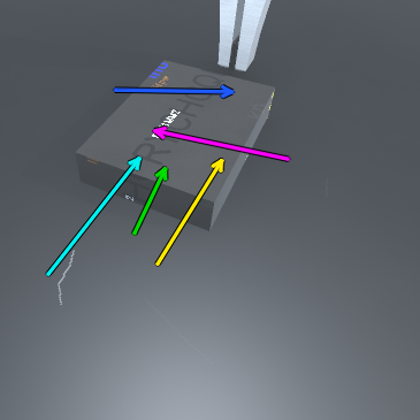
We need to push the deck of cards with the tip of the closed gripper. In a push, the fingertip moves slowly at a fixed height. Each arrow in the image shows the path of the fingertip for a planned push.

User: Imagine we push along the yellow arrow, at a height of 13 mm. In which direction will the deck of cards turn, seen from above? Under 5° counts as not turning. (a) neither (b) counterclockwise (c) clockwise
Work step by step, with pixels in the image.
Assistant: The push goes from (157, 264) to (221, 160).
In the image, it goes mostly up.
The center of mass is at (183, 131). Projected to the push's height, it's at (183, 125).
The push's line passes right of the center of mass.
Pushing up, right of the center of mass, turns it counterclockwise.
Answer: b
